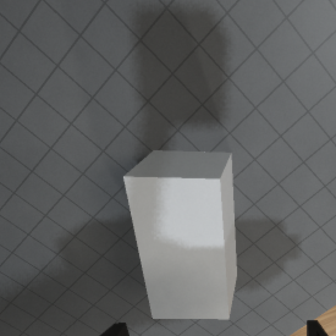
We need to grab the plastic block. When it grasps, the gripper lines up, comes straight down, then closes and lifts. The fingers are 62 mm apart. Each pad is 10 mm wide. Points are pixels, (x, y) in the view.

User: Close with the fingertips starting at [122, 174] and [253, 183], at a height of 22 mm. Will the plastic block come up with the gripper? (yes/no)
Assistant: yes
